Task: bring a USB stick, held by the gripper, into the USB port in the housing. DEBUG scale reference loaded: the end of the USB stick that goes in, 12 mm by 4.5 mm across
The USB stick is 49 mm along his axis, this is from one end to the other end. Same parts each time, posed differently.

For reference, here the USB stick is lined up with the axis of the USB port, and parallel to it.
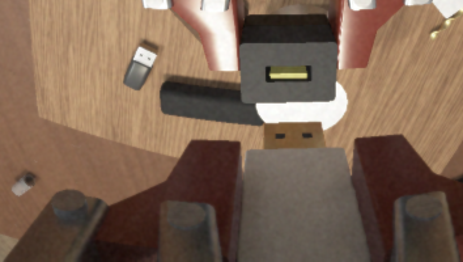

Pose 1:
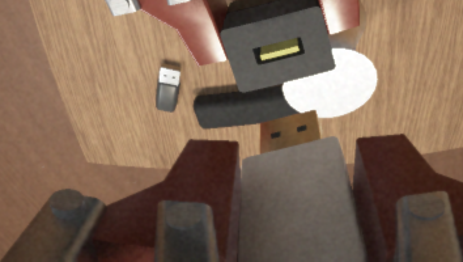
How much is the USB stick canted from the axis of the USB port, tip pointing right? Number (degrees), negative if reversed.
-1

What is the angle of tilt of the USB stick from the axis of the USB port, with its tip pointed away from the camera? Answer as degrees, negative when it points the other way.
-5

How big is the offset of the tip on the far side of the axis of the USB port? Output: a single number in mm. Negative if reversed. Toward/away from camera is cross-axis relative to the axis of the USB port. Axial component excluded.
7.4

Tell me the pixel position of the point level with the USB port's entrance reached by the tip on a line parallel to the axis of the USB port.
(287, 77)

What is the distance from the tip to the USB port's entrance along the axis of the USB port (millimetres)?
22.4 mm

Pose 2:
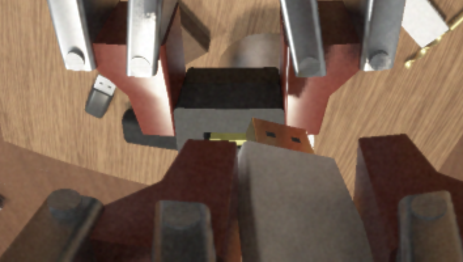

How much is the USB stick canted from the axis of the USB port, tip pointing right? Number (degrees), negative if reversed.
-5

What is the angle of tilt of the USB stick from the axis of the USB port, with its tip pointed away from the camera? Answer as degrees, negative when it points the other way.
0

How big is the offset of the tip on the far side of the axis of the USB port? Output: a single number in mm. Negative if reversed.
-9.1

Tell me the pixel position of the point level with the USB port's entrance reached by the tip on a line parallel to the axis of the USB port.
(273, 109)

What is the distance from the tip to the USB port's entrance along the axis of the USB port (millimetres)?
9.8 mm
